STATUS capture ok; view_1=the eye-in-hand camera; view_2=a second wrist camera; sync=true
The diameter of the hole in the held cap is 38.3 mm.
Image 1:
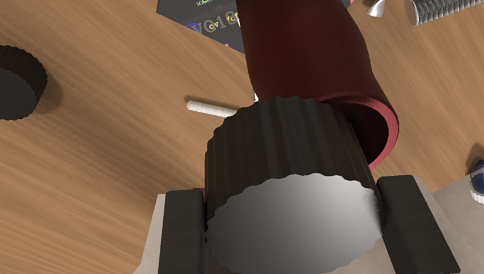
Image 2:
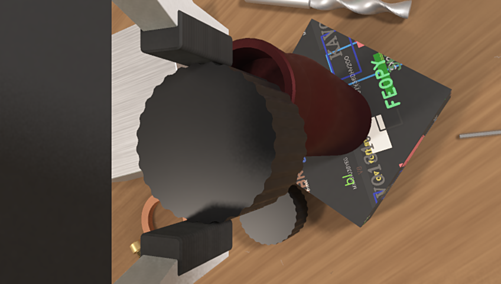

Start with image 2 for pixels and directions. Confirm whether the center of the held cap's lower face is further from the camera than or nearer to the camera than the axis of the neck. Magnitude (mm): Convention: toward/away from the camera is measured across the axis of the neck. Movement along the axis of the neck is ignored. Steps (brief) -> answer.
Image 2: leading end at [242, 143], neck at [242, 92]
Image 1: leading end at [280, 156], neck at [337, 144]
Let g be the gap along the axis, d the offset away from image 2's camera, and s the offset downward in image 2
s ≈ 16.5 mm
In image 2 it looks -4.8 mm out along the axis: 0.46 g + 0.88 d - 0.11 s = -4.8
In image 1 it looks -2.1 mm out along the axis: 0.72 g - 0.58 d - 0.37 s = -2.1
Solving: g = 2.0 mm, d = -4.4 mm
Answer: Nearer, 4.4 mm
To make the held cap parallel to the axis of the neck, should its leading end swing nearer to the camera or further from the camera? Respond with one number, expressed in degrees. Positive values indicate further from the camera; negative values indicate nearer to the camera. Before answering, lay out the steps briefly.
Leading end at [242, 143]
20 mm back along its center line: [212, 143]
If it were straight, that would be at [212, 141]
The difference has a component of 0.6 px nearer to the camera
At about 3.05 px/mm, that's 0.6 / 3.05 = 0.2 mm
Its tail end leans asin(0.2 / 20) = 1° that way, so its leading end points further from the camera
Answer: -1
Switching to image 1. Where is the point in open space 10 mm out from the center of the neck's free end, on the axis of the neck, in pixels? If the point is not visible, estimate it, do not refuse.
[346, 169]
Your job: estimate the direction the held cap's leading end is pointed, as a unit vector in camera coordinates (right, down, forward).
[-0.07, -0.67, 0.74]
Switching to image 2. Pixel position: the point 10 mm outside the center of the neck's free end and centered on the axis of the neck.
[228, 88]
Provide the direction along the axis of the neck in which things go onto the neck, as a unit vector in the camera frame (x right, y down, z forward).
[0.42, 0.02, 0.91]
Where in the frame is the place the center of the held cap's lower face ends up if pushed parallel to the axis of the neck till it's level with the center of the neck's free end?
[245, 143]
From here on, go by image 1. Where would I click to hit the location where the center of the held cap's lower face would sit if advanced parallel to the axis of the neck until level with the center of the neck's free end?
[279, 152]
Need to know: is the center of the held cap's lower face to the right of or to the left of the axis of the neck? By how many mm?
Left, 16.7 mm
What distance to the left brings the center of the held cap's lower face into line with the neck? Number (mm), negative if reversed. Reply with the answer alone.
-16.7
